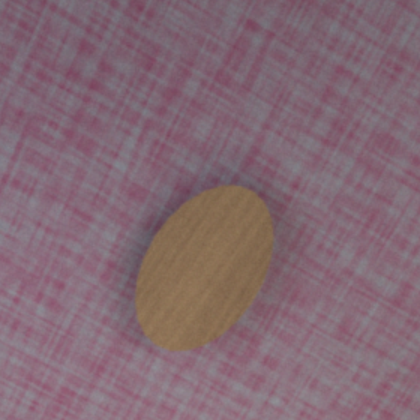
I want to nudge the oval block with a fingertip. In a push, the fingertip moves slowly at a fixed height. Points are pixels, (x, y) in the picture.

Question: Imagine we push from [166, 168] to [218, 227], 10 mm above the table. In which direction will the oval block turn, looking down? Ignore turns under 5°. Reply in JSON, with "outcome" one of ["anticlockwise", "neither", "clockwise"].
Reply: {"outcome": "clockwise"}
